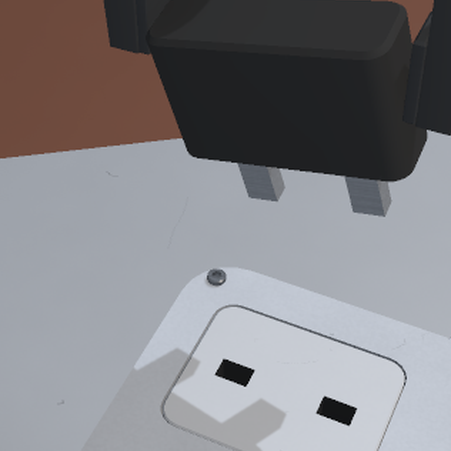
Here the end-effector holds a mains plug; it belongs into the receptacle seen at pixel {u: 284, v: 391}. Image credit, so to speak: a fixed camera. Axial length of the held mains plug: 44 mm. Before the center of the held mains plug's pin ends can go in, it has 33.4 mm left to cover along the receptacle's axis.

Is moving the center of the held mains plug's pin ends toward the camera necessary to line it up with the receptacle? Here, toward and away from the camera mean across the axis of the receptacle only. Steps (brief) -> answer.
Tip at [318, 201], receptacle at [284, 391]
Gap along the axis ≈ 33.4 mm
Pushed straight in, it lands at [306, 313]
Its miss has a component of 80.3 px away from the camera
Scale that way ≈ 3.78 px/mm
Offset = 80.3 / 3.78 = 21.2 mm
Answer: yes

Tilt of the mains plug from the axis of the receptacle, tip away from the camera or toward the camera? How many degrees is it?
away, 3°

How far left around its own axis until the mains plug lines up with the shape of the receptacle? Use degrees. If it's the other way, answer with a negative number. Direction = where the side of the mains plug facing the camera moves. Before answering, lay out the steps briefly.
Across its tip, its midline runs from [253, 192] to [388, 210]
Matched to the receptacle, that would run from [253, 192] to [388, 210]
So it's rolled about 0°
Answer: 0

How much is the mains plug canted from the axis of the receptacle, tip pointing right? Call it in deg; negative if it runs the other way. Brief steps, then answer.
Tip at [318, 201]
30 mm back along its center line: [286, 83]
If it were straight, that would be at [332, 78]
The difference has a component of 45.0 px left
At about 5.73 px/mm, that's 45.0 / 5.73 = 7.9 mm
Its rear end leans asin(7.9 / 30) = 15° that way, so its tip points right
Answer: 15
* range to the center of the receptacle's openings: 22.7 cm
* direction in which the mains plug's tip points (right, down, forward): [0.28, 0.69, 0.67]
